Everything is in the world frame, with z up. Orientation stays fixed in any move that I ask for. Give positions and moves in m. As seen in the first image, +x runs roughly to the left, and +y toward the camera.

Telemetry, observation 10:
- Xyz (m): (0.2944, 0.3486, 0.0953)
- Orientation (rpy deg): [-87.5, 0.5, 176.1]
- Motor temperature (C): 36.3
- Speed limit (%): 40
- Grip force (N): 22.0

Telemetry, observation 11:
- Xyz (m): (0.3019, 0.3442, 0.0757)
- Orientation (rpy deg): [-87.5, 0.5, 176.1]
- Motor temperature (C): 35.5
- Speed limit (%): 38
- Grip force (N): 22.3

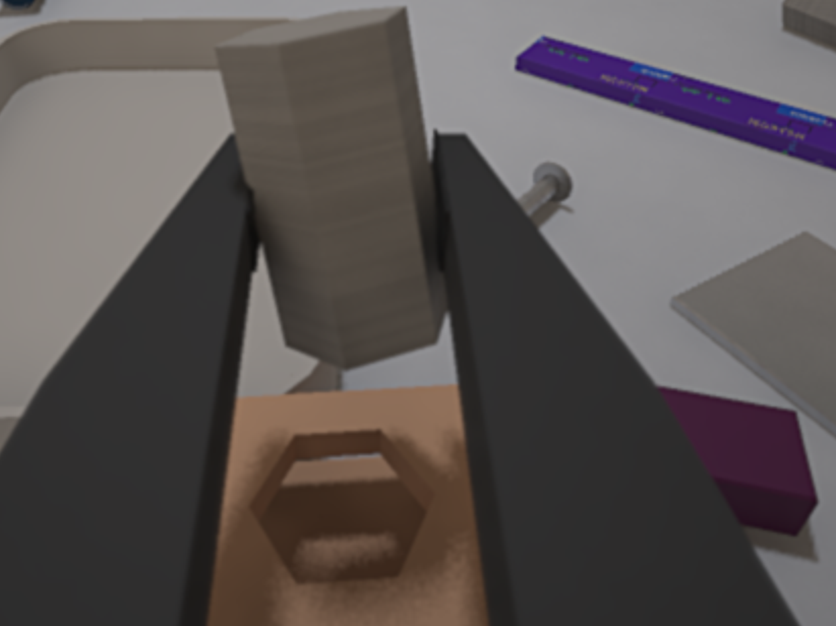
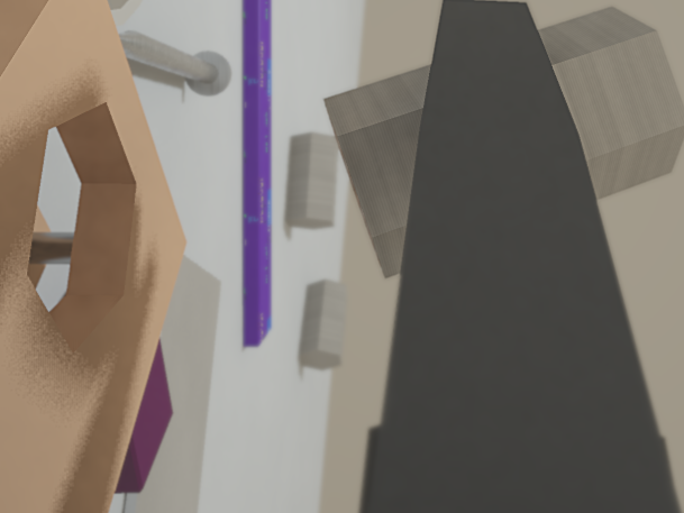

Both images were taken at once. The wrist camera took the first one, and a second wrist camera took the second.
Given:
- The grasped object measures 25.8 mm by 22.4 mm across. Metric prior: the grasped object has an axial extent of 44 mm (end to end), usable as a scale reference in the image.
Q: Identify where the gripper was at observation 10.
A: (0.2944, 0.3486, 0.0953)
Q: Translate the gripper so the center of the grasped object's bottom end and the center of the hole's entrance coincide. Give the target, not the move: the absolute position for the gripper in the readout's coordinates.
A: (0.3070, 0.3543, 0.0458)
